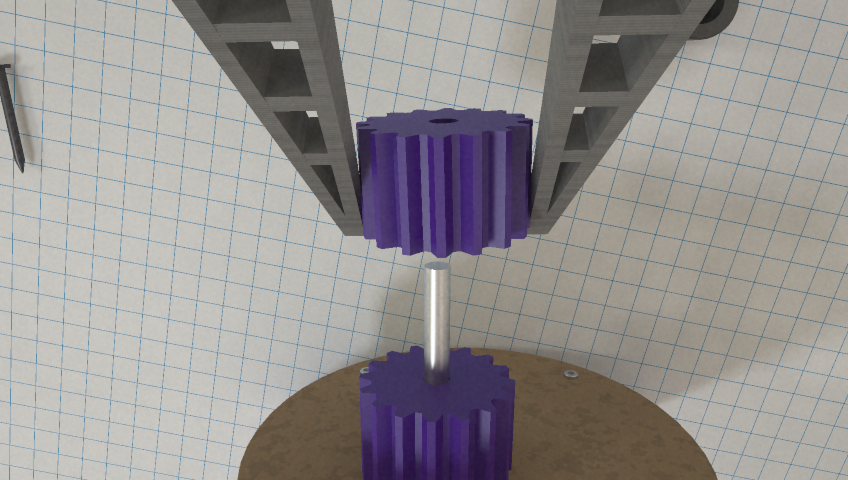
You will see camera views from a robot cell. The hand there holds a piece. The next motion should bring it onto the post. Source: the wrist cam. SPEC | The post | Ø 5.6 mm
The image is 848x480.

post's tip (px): [437, 265]
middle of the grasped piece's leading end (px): [445, 227]
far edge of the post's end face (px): [437, 261]
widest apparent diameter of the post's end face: 26 px
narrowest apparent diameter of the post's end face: 8 px
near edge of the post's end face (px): [437, 270]
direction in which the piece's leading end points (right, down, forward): [0.03, 0.94, 0.34]
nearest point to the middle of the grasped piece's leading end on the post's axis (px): [437, 228]
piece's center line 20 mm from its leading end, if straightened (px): [446, 130]
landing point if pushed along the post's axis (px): [445, 264]
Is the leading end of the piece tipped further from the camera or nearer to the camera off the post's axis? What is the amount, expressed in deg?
further, 4°
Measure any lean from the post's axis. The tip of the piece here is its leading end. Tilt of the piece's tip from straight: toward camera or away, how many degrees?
Away, 4°
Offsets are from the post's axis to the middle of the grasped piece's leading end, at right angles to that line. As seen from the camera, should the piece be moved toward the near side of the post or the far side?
near
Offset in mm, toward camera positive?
-1.0 mm
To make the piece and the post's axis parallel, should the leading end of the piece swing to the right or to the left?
left
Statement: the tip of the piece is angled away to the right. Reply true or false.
true
